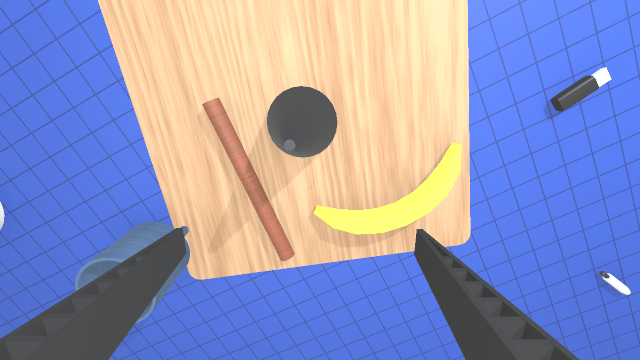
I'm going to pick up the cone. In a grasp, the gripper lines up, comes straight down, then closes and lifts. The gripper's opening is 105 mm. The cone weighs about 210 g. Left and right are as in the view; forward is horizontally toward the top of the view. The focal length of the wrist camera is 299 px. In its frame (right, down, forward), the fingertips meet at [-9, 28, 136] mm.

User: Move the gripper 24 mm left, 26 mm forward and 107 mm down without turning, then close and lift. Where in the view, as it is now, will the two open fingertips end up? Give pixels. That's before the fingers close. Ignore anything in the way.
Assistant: [209, 142] and [345, 143]

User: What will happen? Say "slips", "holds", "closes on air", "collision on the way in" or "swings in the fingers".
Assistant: holds
